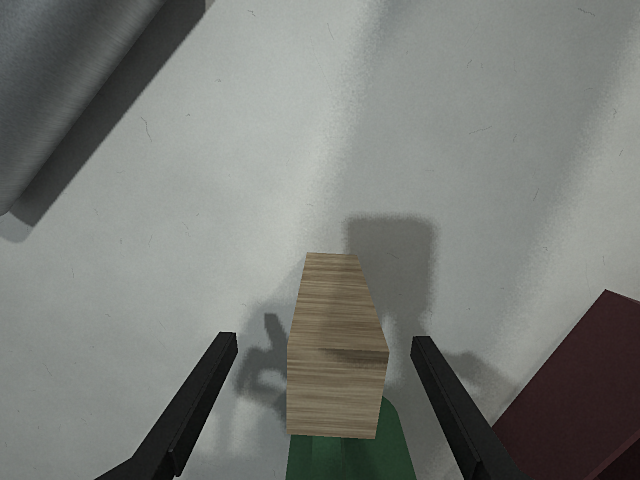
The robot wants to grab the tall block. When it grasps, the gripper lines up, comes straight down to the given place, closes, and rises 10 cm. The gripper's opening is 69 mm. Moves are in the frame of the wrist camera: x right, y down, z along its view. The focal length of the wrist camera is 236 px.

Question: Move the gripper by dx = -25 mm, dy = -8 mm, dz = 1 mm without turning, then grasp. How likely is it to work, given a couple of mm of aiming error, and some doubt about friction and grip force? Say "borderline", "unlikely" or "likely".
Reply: unlikely

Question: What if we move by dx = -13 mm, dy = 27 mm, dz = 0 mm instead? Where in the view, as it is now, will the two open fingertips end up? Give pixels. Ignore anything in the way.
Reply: (205, 410) and (378, 415)

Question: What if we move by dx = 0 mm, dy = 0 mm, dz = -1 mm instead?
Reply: (237, 342) and (412, 346)

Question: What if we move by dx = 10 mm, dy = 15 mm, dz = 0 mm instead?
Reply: (261, 380) and (436, 384)

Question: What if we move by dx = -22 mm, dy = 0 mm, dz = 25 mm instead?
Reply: (210, 320) and (346, 323)

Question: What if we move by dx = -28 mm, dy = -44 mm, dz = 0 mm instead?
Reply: (167, 231) and (339, 233)

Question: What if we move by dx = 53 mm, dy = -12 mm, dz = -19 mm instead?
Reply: (382, 331) and (604, 336)
